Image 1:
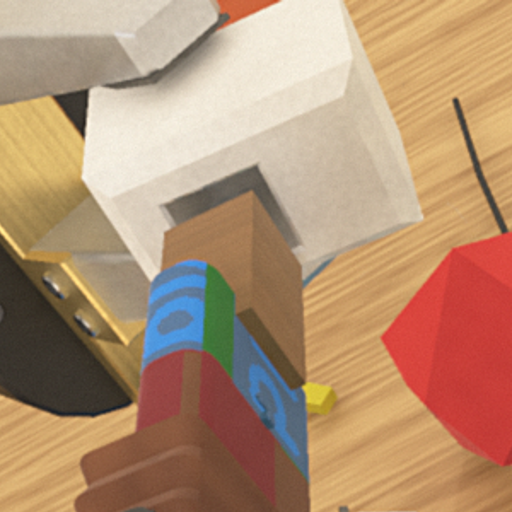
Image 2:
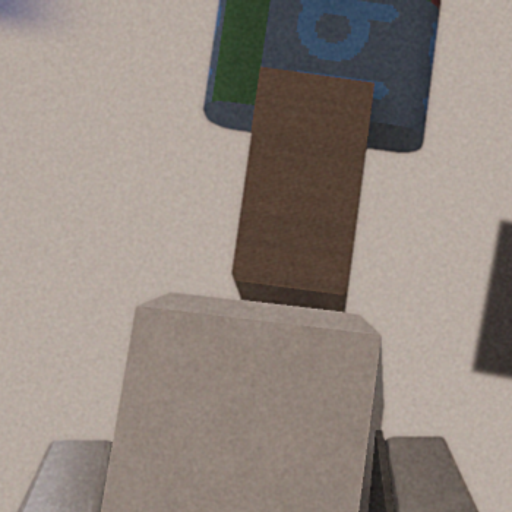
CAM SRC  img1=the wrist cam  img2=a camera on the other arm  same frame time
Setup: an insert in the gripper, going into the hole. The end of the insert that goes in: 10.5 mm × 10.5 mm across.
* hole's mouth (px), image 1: (234, 228)
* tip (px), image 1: (234, 246)
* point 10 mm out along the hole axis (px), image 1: (237, 281)
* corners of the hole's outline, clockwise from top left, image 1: (164, 207), (257, 167), (301, 248), (212, 285)
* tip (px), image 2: (290, 300)
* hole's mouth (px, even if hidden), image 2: (285, 333)
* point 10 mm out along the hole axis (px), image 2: (299, 232)
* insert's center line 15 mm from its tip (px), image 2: (311, 147)
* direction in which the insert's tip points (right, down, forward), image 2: [-0.12, 0.99, -0.10]
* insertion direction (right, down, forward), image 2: [-0.13, 0.98, -0.16]
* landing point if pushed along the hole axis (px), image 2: (285, 333)
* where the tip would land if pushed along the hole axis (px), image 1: (233, 229)
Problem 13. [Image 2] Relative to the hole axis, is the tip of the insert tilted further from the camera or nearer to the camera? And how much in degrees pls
further, 3°
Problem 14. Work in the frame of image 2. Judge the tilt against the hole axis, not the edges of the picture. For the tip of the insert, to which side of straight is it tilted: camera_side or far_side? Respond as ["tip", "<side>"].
["tip", "far_side"]
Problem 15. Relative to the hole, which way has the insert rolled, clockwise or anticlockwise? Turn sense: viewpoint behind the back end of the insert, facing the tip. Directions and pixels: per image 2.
anticlockwise
